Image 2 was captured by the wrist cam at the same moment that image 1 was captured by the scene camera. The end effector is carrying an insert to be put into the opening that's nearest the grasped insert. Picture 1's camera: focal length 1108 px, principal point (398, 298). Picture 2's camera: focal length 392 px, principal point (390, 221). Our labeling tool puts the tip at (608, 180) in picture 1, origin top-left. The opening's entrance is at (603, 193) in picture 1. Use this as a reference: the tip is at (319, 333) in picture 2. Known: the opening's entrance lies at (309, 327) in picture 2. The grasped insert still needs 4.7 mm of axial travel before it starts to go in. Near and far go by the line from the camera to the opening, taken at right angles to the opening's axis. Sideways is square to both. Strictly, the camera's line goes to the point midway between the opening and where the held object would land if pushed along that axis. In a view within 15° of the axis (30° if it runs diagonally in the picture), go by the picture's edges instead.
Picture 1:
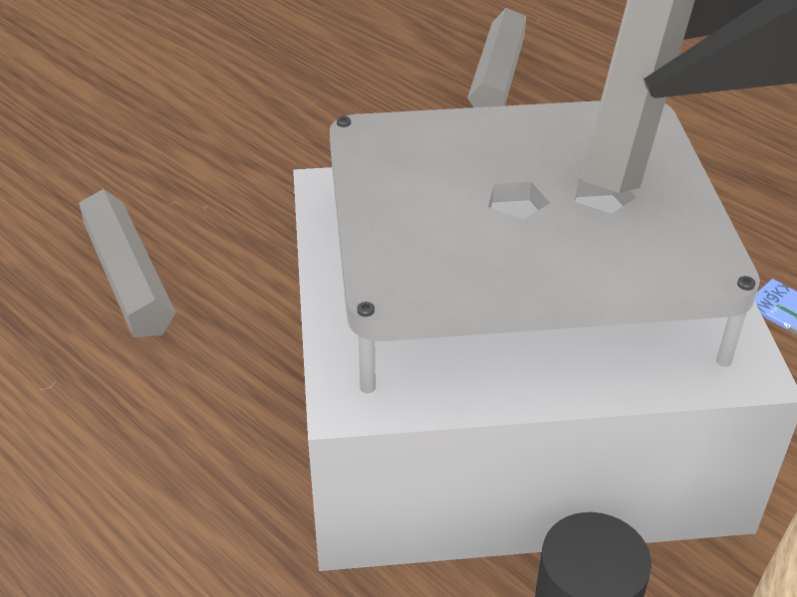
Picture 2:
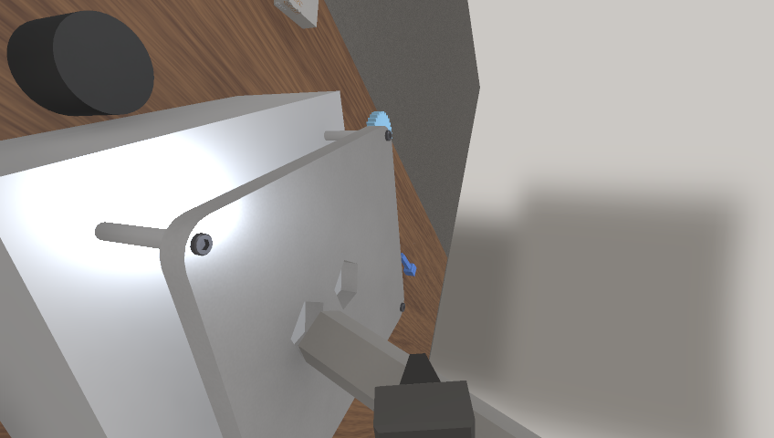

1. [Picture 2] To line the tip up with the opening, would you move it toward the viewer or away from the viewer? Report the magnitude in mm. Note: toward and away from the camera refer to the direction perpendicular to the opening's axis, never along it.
away, 0.4 mm
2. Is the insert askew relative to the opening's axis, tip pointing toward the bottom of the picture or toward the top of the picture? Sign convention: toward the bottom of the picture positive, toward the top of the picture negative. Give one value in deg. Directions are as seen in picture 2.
-19
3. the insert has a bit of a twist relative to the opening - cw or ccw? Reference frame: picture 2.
ccw
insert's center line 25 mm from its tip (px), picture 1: (628, 109)
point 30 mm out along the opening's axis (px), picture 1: (615, 118)
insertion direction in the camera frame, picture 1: [0.00, 0.74, 0.68]
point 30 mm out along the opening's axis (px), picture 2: (387, 343)
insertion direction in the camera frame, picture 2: [-0.93, -0.08, 0.37]
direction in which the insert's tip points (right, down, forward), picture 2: [-0.82, -0.39, 0.41]
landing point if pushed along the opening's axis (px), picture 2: (308, 331)
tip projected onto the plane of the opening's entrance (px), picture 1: (606, 192)
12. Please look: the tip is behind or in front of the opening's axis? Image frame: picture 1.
behind
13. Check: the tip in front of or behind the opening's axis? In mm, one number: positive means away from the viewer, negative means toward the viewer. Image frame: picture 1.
1.1
